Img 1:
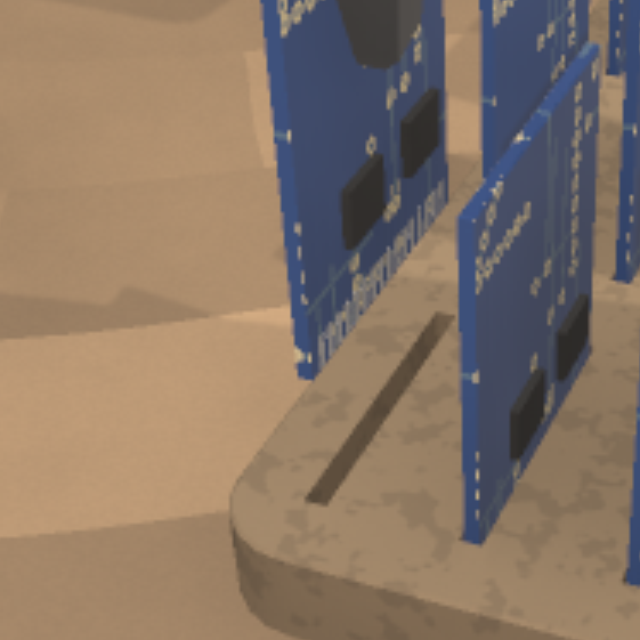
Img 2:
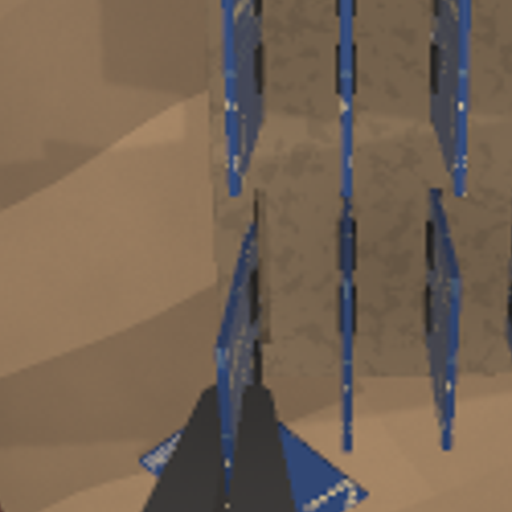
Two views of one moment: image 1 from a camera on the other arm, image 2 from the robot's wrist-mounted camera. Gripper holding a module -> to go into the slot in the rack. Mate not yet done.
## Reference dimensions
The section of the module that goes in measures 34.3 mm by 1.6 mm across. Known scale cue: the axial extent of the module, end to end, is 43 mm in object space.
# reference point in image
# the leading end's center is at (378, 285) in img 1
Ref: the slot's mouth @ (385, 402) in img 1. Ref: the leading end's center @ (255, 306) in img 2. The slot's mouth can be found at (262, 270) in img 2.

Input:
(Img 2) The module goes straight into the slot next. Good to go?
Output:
Yes. It's lined up and straight, so slide it straight in.
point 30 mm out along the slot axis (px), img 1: (370, 159)
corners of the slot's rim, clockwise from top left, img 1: (436, 311), (456, 316), (326, 506), (303, 500)
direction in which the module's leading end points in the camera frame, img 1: [-0.02, 0.75, 0.66]
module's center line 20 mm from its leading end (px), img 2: (244, 363)
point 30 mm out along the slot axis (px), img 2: (247, 348)
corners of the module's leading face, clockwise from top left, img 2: (247, 222), (256, 222), (263, 382), (254, 382)
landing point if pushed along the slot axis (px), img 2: (262, 270)
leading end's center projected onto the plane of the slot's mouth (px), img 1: (385, 402)
